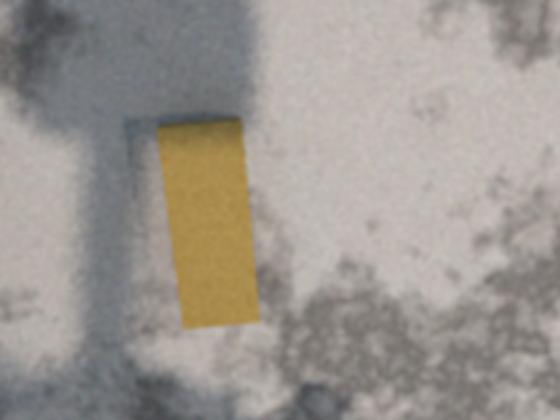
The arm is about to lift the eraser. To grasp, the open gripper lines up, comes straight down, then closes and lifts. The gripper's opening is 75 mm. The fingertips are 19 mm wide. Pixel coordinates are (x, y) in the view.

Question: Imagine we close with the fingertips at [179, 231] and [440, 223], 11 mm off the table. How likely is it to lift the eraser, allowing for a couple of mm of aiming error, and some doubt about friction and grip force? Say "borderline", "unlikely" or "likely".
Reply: unlikely
